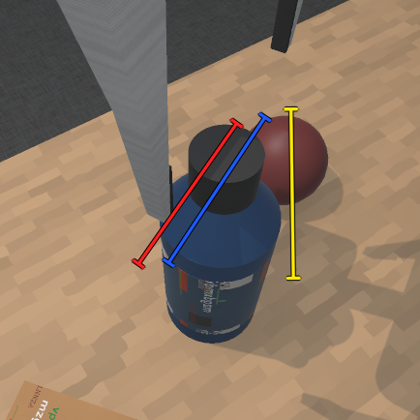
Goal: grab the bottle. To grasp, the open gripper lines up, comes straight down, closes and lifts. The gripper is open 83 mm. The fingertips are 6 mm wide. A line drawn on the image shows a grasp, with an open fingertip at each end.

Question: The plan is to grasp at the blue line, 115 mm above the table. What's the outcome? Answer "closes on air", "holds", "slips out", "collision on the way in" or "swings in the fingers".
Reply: holds
